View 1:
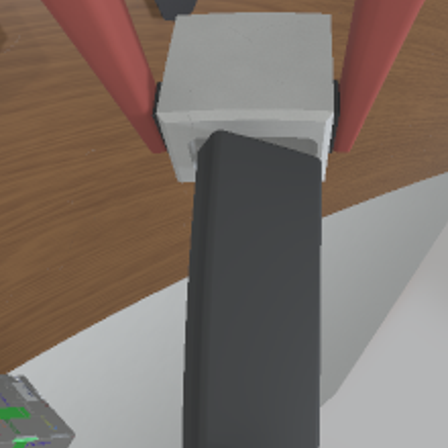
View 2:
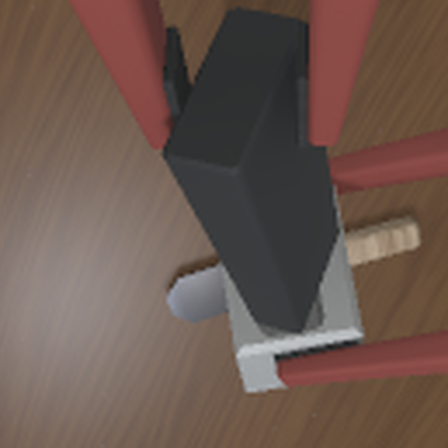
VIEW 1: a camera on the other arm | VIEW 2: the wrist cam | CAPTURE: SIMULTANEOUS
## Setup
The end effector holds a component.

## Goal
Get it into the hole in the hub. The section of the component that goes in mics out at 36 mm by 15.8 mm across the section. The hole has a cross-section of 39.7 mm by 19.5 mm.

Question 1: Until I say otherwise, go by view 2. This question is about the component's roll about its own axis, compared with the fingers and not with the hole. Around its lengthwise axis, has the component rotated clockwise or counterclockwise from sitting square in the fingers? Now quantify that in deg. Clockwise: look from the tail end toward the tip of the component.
Clockwise, 18.8°
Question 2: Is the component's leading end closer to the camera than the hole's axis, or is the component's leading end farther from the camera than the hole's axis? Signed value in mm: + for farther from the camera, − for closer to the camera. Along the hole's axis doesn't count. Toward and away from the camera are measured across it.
-1.9
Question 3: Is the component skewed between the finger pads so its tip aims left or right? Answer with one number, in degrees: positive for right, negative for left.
+5.6
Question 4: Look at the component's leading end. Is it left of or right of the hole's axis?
Right
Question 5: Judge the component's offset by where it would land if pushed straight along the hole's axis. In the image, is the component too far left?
No
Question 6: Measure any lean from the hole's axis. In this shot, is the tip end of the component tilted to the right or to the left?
It's tilted to the right.
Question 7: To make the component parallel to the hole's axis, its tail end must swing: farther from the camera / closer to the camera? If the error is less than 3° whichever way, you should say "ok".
ok
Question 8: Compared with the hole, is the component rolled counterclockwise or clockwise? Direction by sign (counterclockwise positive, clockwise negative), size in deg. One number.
-28.7
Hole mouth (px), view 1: (253, 155)
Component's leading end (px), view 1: (260, 153)
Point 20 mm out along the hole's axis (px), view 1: (250, 208)
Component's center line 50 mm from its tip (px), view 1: (254, 308)
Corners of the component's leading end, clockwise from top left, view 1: (217, 128), (319, 157), (296, 174), (200, 150)
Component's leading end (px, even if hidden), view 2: (296, 274)
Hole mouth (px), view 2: (282, 271)
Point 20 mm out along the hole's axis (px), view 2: (280, 245)
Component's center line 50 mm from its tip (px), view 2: (274, 205)
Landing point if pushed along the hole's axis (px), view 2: (296, 276)
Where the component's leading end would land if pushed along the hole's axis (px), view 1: (260, 148)
